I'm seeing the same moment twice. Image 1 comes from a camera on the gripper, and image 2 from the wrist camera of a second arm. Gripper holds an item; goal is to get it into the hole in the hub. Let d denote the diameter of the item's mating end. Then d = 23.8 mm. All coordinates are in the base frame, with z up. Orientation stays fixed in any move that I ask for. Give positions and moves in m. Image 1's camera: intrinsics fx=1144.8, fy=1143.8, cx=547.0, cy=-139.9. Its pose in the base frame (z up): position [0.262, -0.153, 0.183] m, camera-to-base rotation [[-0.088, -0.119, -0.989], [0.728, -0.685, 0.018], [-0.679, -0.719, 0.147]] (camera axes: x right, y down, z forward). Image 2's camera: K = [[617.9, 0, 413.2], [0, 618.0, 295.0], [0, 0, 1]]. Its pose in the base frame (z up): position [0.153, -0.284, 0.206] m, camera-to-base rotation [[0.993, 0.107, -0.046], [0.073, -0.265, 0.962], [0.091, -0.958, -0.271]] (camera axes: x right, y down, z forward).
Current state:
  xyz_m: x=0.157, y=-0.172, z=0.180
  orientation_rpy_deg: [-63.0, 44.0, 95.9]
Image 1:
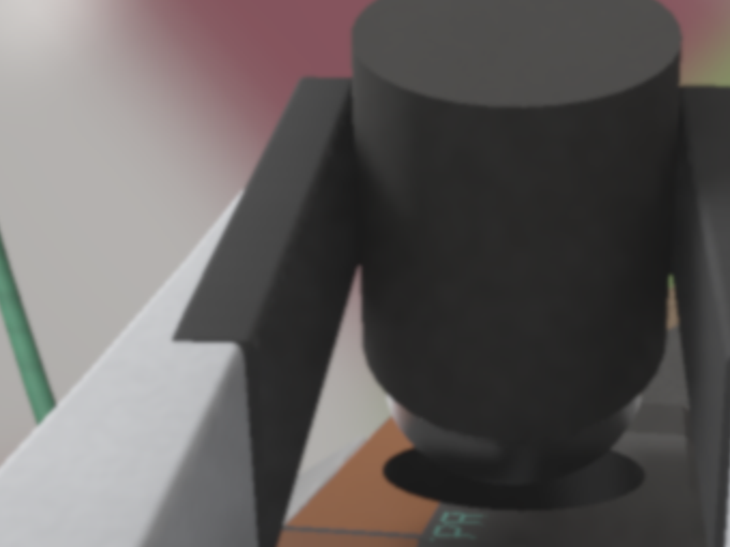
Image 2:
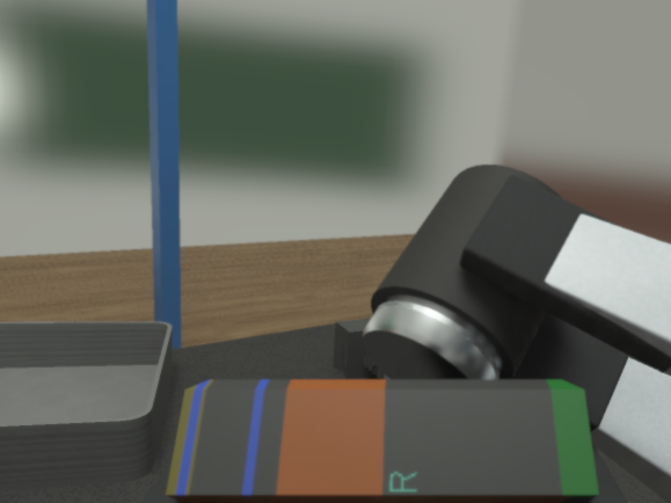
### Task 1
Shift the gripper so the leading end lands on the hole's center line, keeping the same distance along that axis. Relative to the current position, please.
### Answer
x=0.000, y=0.000, z=0.000
